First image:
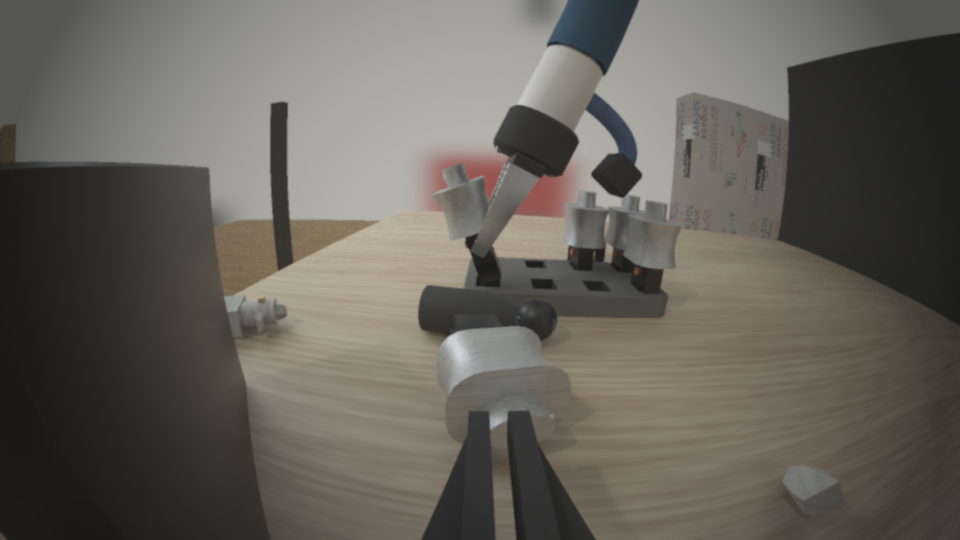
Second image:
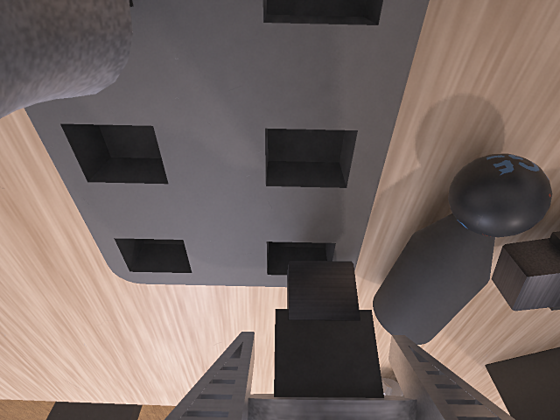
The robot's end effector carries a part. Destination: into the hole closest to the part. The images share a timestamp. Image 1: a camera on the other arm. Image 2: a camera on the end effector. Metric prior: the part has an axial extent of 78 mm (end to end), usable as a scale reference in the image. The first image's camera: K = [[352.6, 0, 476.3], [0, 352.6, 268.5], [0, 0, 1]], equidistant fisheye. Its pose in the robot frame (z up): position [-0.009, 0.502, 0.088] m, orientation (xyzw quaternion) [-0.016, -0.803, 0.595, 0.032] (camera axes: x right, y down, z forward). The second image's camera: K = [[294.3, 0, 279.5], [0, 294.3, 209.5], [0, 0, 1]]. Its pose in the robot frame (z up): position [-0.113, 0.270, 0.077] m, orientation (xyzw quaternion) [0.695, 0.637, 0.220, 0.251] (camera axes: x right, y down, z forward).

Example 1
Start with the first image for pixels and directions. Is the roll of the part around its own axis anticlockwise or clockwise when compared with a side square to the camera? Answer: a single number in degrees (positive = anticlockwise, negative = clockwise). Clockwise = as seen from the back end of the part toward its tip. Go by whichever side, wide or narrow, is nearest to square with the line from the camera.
-6

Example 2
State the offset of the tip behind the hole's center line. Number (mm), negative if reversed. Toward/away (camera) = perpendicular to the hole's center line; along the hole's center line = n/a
-5.7

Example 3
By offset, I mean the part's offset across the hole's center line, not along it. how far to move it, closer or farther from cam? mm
farther, 5.7 mm

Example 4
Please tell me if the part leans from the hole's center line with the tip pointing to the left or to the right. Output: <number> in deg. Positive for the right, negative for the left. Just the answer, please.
+21

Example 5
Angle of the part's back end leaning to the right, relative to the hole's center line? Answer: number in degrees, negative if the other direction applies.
-21

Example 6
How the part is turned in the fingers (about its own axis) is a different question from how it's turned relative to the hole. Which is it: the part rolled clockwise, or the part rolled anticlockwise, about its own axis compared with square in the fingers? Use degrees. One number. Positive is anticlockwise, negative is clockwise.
0

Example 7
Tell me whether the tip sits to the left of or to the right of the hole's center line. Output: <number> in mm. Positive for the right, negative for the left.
+2.3
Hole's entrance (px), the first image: (488, 281)
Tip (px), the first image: (491, 276)
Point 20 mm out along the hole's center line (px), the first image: (489, 253)
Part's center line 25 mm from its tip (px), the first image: (479, 242)
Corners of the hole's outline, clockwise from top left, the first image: (476, 275), (500, 276), (500, 287), (475, 286)
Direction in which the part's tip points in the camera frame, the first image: [0.33, 0.91, 0.27]
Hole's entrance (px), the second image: (299, 259)
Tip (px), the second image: (317, 268)
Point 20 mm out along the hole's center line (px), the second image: (302, 311)
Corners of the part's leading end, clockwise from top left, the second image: (289, 260), (351, 261), (342, 274), (288, 274)
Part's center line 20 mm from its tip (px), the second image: (321, 333)
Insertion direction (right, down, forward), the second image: [0.01, -0.63, 0.78]
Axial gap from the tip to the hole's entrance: 5.4 mm
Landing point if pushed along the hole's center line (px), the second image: (316, 255)
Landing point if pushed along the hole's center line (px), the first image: (491, 284)

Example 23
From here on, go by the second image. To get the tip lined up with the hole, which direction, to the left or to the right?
Left
